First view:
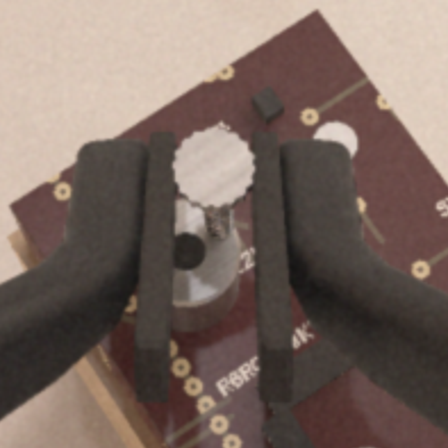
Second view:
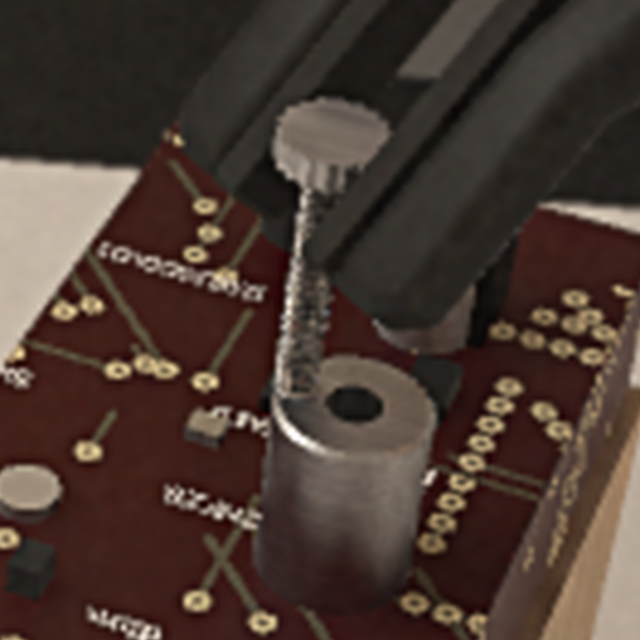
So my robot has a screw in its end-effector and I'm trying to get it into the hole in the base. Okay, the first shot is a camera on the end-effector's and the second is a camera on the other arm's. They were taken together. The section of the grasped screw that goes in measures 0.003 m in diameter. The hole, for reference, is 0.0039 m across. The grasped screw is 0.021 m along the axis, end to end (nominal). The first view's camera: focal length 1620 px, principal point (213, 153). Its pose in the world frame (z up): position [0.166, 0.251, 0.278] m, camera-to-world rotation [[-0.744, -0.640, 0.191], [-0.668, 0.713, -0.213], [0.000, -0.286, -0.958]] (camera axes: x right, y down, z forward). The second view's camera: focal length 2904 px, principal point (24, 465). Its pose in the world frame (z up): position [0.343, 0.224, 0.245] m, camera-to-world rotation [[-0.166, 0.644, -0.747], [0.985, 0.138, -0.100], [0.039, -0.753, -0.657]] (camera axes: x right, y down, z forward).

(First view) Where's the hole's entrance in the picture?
(186, 251)
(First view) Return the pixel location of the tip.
(220, 226)
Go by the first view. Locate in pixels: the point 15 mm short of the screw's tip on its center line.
(215, 185)
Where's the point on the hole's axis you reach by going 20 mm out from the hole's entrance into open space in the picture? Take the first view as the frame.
(182, 199)
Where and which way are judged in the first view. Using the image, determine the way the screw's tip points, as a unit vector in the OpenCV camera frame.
[0.03, 0.29, 0.96]
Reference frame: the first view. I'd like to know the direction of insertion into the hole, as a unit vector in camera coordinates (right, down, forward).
[0.00, 0.29, 0.96]
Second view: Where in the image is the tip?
(295, 386)
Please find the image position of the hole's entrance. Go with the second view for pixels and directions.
(354, 404)
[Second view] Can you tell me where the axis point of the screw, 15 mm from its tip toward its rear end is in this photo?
(322, 208)
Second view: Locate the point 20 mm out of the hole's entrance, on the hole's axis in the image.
(391, 158)
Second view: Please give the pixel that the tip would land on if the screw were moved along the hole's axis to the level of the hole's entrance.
(294, 388)
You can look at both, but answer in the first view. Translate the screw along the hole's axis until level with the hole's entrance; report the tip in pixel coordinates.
(220, 226)
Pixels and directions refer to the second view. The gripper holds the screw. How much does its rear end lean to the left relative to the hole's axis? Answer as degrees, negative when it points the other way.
-1
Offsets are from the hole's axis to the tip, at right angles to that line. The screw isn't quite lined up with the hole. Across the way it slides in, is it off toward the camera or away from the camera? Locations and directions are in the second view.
away
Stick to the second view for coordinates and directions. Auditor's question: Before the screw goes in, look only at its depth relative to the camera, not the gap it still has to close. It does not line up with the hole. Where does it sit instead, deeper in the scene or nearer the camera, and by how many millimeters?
Deeper in the scene, 1 mm
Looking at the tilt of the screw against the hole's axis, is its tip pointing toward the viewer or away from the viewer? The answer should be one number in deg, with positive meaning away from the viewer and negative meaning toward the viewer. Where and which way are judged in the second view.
1
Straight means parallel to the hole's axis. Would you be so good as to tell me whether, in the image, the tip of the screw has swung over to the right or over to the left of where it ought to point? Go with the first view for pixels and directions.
It has swung 2° over to the right.
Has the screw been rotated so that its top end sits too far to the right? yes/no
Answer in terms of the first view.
no
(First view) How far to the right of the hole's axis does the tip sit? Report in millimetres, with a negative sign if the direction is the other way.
3
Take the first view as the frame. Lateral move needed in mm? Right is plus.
-3 mm
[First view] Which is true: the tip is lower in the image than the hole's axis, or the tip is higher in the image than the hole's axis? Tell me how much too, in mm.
3 mm higher
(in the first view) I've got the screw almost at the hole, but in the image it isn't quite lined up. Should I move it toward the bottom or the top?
bottom
